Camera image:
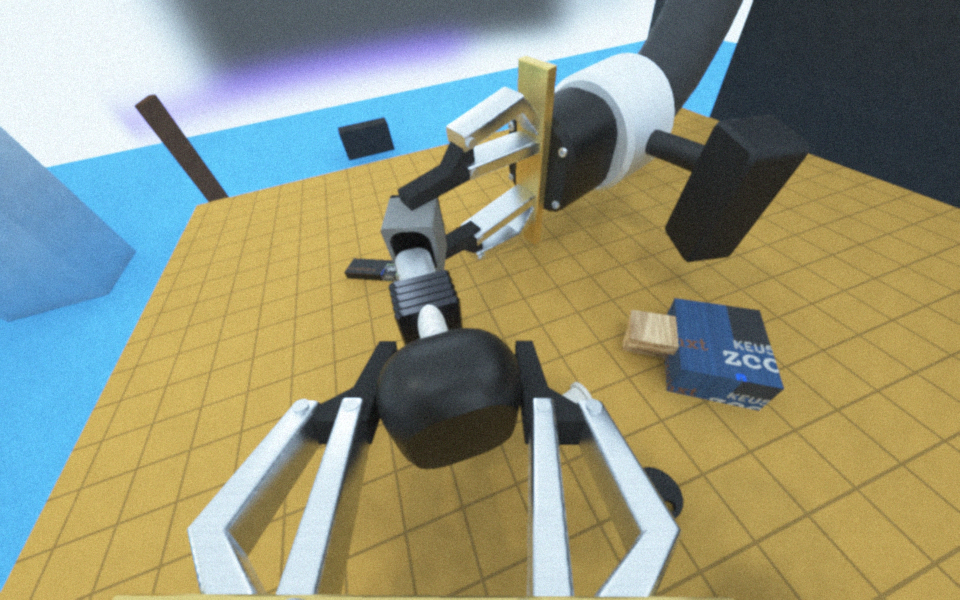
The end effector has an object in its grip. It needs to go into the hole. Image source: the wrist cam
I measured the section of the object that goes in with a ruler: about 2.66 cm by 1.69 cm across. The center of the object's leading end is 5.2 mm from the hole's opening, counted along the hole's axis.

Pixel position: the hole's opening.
x=414, y=254
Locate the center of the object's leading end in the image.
x=415, y=268
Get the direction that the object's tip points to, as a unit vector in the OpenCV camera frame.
[-0.31, -0.72, 0.63]
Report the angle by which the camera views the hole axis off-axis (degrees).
47°
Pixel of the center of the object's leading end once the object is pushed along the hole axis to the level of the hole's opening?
x=416, y=261
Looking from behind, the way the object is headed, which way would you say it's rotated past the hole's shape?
Clockwise.
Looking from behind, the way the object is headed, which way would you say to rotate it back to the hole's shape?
Counterclockwise.
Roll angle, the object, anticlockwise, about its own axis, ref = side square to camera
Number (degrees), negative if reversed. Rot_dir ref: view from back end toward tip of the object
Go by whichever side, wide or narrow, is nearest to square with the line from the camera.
-2
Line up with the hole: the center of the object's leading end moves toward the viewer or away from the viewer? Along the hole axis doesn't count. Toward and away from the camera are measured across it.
Toward
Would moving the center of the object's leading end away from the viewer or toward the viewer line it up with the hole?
Toward
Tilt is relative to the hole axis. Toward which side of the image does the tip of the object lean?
Left
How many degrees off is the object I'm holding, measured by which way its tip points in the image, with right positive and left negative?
-17°
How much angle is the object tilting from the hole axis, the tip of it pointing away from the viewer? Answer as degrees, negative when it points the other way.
10
